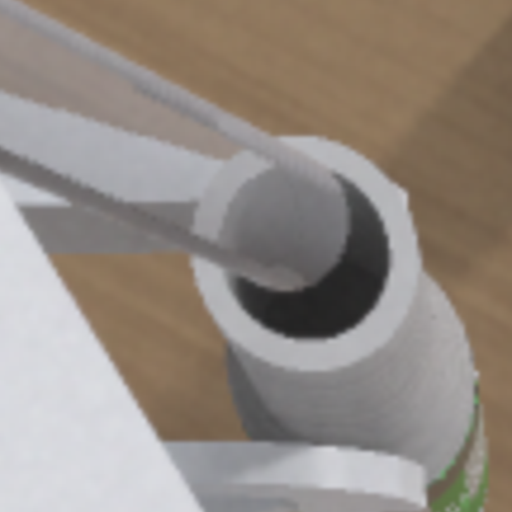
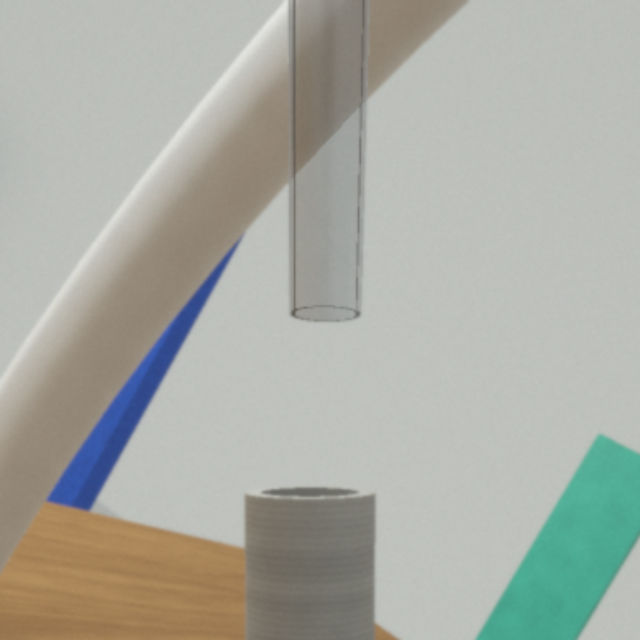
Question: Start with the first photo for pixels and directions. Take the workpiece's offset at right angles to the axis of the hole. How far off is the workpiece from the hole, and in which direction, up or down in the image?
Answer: 1.5 mm down
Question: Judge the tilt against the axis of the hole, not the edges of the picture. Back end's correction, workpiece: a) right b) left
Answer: a
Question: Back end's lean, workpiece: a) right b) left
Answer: b
